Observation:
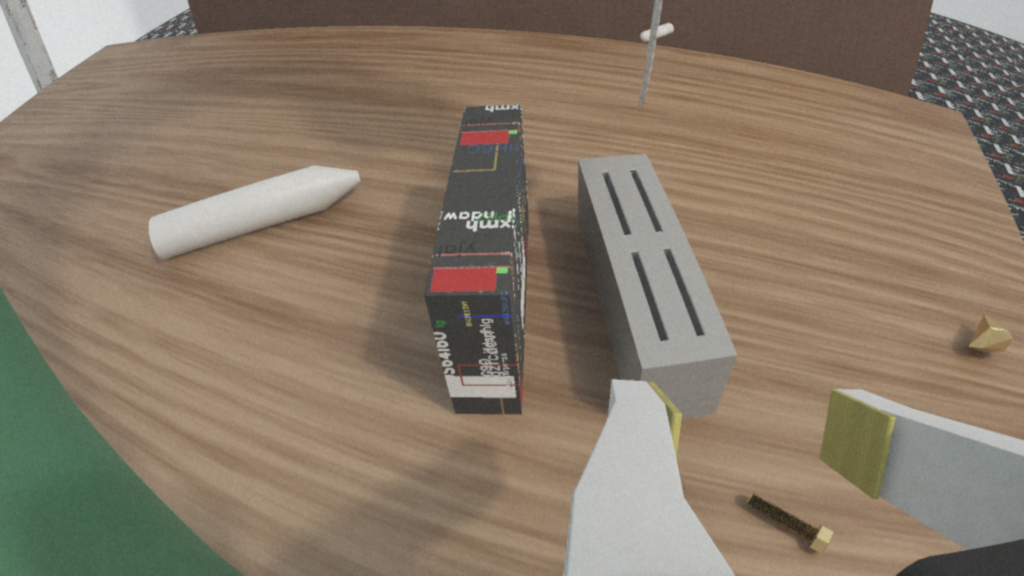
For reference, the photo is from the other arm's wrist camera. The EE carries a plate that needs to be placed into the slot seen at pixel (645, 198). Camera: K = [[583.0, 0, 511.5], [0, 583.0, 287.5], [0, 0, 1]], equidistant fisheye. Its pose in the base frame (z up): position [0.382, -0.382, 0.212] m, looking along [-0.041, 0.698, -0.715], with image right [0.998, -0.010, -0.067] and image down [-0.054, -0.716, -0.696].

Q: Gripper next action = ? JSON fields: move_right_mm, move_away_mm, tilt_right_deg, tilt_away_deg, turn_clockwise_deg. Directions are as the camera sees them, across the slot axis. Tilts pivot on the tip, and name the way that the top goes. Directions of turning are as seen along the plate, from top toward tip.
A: {"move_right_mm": 4.1, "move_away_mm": -10.5, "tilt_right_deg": -6, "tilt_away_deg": -2, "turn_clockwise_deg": -21}

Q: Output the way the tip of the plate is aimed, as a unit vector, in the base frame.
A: [-0.10, -0.02, -0.99]

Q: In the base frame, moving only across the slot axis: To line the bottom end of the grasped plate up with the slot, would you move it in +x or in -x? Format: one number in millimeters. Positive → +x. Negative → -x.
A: 1.5

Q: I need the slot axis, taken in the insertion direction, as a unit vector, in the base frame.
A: [0.00, 0.00, -1.00]

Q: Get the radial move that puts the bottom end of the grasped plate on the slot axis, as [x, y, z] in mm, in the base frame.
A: [1.5, -11.2, 0.0]
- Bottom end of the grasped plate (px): [645, 84]
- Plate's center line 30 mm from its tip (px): [655, 22]
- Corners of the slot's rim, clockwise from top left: [629, 169], [635, 169], [662, 230], [655, 231]
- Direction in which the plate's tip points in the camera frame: [-0.04, 0.71, 0.70]
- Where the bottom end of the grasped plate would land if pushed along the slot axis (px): [638, 184]
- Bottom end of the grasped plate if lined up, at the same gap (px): [653, 96]
